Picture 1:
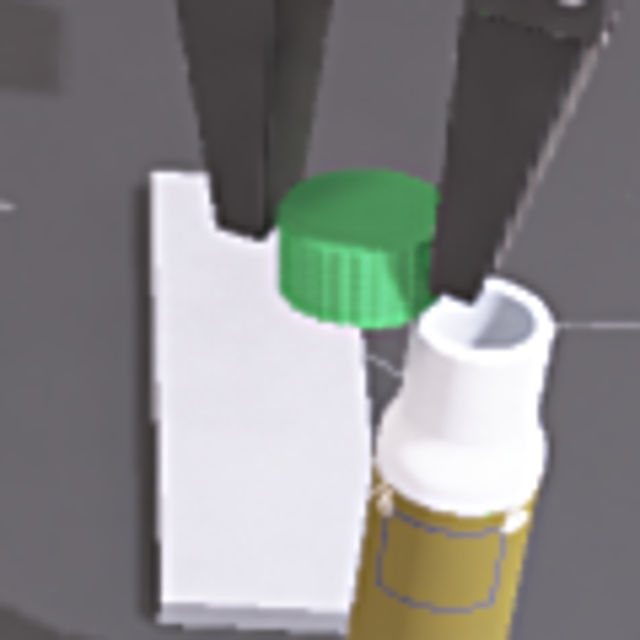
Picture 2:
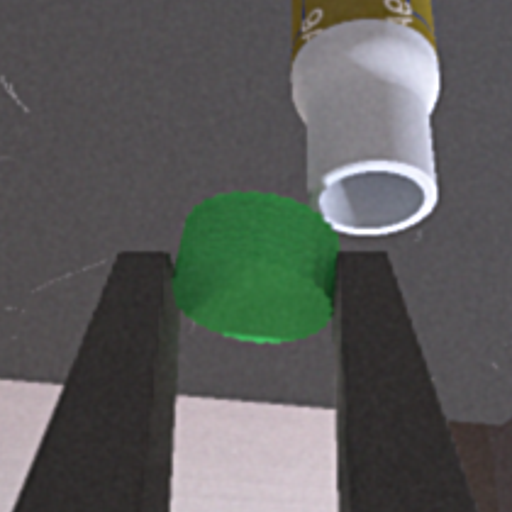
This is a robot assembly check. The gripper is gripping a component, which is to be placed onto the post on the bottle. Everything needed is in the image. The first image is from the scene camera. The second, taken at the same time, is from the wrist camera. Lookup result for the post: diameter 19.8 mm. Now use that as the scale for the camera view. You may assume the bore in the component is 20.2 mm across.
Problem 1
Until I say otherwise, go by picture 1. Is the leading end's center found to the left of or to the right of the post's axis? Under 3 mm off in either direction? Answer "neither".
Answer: Left

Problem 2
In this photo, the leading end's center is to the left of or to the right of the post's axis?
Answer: Left

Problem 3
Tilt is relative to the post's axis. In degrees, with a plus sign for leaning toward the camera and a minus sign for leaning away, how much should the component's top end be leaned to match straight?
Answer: +5°
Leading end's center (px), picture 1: [362, 283]
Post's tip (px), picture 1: [482, 318]
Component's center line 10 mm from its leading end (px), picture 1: [363, 221]
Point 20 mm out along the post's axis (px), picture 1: [503, 202]
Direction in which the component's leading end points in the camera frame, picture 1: [0.02, 0.78, 0.62]
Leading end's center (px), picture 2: [262, 239]
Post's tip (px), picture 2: [372, 201]
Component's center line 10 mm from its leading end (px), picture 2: [252, 294]
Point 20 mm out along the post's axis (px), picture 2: [379, 318]
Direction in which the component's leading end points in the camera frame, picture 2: [0.13, -0.84, 0.53]
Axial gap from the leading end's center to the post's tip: 4 mm
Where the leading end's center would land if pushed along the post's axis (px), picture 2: [262, 220]
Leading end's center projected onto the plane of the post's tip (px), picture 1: [359, 303]

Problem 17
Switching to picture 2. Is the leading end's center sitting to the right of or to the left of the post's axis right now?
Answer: Left

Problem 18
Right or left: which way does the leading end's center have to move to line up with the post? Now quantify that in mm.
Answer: Right, 17 mm
